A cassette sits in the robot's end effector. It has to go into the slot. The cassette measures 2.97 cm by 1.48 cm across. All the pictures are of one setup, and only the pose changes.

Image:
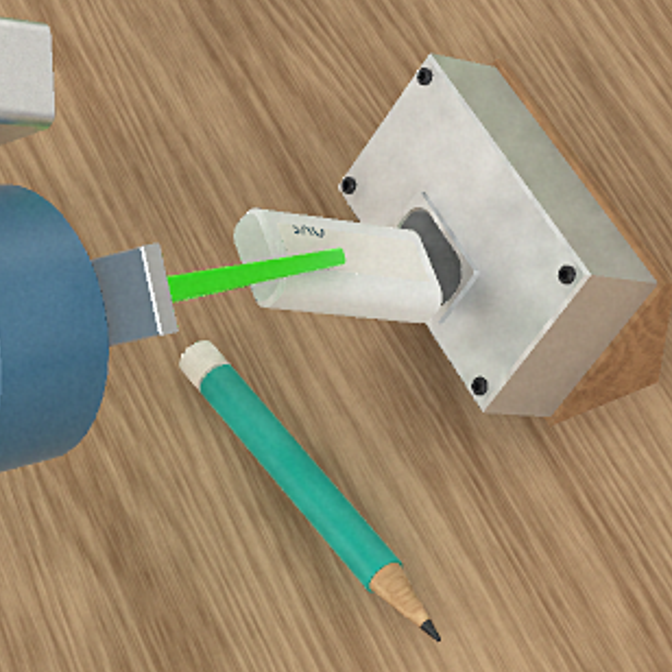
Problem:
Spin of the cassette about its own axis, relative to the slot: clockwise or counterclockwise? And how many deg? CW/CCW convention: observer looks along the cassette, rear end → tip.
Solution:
clockwise, 12°

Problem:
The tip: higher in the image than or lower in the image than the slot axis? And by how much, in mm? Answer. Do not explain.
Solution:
lower, 6 mm

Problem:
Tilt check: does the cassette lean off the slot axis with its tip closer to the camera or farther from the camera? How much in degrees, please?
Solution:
0°

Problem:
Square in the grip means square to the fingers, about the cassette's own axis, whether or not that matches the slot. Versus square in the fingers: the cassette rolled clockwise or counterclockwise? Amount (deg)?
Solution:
counterclockwise, 25°

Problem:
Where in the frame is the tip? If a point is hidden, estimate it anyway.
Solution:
[418, 276]

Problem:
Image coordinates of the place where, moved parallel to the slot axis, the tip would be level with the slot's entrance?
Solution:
[442, 279]

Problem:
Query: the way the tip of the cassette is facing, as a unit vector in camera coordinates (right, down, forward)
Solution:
[0.76, 0.11, 0.64]

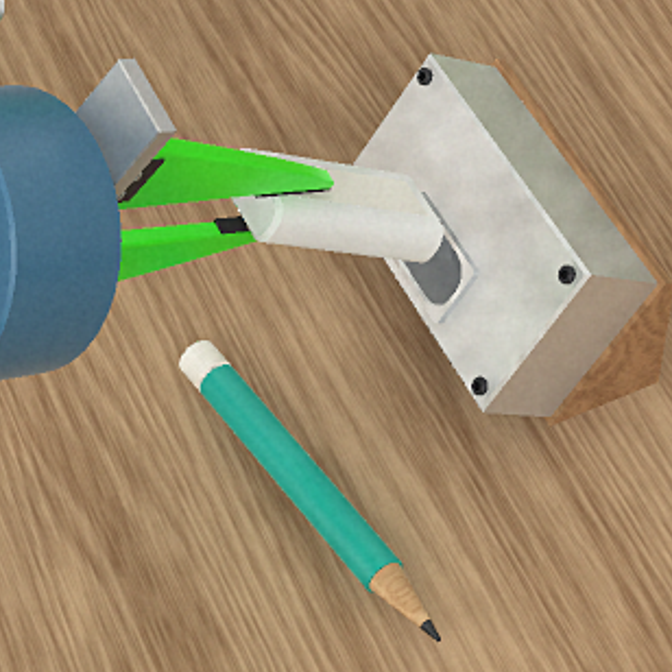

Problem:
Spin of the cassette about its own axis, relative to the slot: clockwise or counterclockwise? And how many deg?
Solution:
clockwise, 1°

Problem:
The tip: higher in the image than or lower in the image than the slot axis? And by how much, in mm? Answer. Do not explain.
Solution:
higher, 11 mm

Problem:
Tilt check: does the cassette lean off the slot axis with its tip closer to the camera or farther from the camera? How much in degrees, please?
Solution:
0°

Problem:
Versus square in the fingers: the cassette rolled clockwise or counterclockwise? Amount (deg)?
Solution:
counterclockwise, 10°

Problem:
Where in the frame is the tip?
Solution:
[415, 218]

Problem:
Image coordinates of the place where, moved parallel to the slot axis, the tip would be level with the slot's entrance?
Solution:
[468, 226]

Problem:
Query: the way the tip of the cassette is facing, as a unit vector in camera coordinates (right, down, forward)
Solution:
[0.76, 0.11, 0.64]

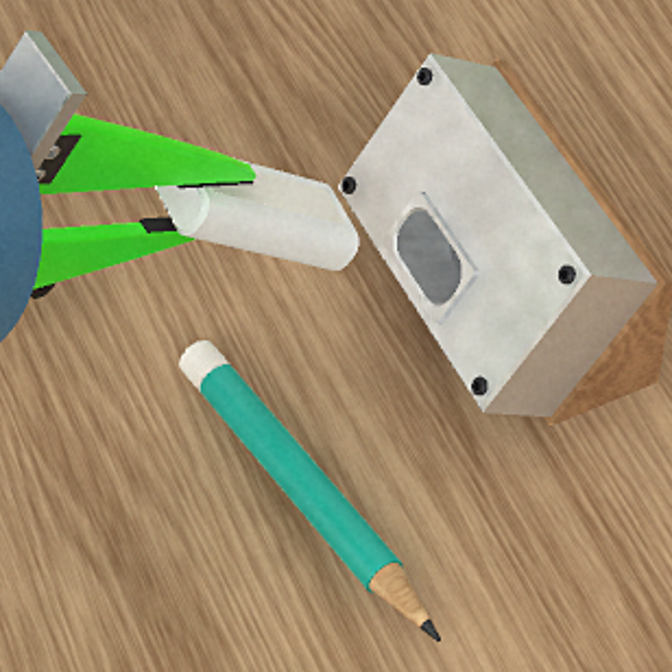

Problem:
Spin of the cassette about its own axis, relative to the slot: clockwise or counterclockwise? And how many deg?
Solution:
clockwise, 3°

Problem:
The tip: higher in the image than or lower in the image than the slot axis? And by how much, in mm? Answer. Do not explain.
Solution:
higher, 5 mm

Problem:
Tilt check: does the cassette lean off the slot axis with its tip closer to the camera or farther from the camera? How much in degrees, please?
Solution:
farther, 4°

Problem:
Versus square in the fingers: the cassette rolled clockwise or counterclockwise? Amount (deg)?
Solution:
0°

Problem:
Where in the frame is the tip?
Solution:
[332, 227]

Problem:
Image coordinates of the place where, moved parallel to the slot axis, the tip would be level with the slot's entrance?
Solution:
[413, 238]

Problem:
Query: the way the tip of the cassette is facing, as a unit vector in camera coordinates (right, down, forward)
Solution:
[0.70, 0.18, 0.69]

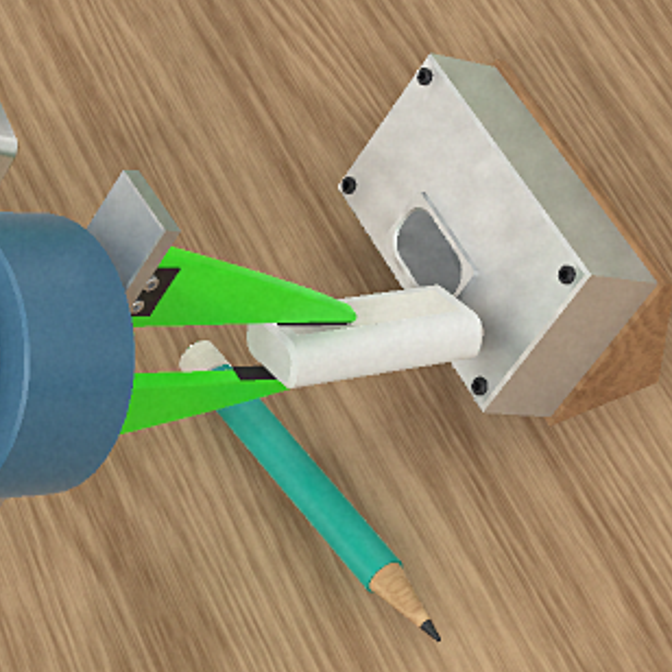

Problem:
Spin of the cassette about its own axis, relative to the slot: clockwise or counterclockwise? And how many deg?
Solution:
counterclockwise, 21°

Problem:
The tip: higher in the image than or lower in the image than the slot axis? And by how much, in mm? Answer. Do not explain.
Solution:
lower, 18 mm

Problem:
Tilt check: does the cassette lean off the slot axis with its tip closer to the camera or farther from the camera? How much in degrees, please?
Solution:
closer, 12°

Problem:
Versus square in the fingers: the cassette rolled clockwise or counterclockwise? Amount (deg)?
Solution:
counterclockwise, 20°

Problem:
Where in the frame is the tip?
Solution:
[458, 320]

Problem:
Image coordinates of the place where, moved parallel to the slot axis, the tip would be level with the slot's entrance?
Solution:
[471, 321]

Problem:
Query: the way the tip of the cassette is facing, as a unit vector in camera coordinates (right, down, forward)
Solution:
[0.88, -0.11, 0.47]

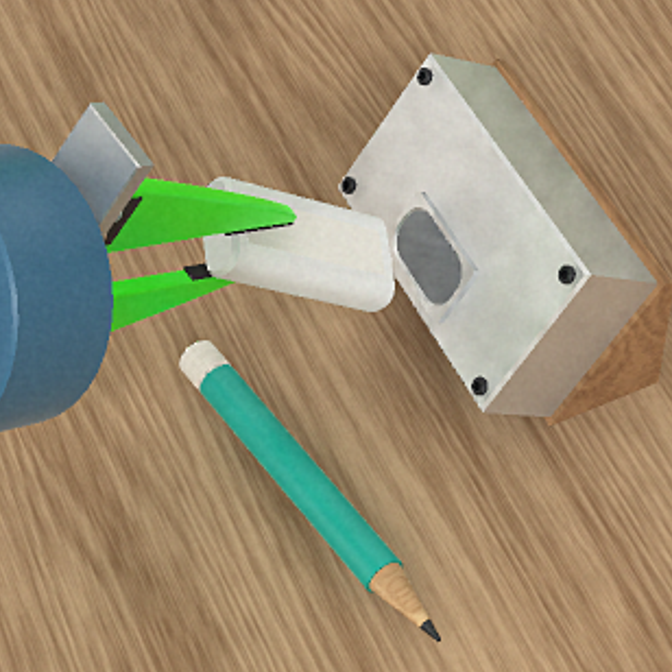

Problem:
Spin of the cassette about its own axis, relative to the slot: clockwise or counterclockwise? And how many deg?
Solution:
clockwise, 24°

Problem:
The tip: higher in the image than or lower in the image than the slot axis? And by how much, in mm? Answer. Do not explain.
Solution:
lower, 5 mm

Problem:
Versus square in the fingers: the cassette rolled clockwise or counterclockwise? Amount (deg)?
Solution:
clockwise, 21°

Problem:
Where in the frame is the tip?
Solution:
[377, 265]

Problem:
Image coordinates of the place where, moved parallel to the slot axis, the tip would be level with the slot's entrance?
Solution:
[416, 270]

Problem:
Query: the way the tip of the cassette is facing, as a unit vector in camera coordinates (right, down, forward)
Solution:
[0.74, 0.19, 0.64]

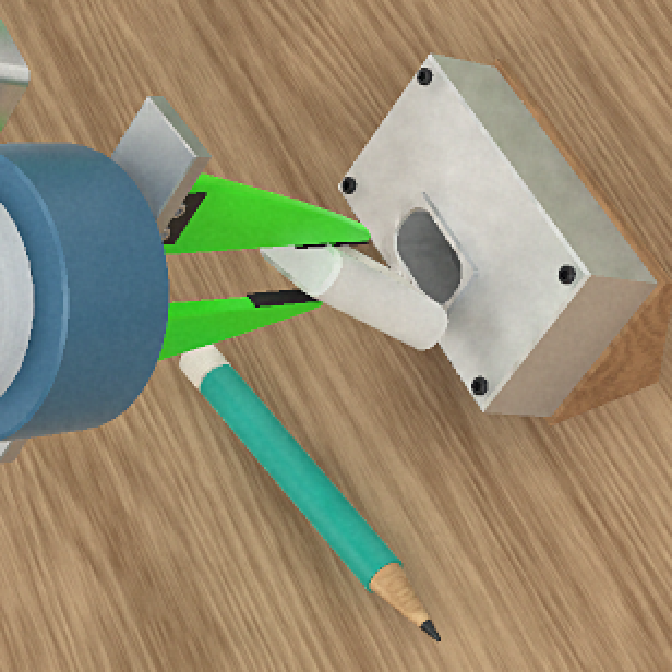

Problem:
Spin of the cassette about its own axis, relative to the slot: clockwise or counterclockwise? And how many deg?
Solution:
counterclockwise, 15°

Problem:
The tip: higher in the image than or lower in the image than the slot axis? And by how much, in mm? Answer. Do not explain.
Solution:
lower, 17 mm

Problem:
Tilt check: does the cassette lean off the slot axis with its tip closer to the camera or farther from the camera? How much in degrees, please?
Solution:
farther, 14°

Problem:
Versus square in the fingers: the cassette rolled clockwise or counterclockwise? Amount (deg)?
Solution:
counterclockwise, 14°

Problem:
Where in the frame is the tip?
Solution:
[410, 312]

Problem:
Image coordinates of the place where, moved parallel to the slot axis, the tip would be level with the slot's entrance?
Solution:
[438, 315]

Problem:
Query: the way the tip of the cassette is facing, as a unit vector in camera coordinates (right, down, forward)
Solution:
[0.53, 0.30, 0.79]
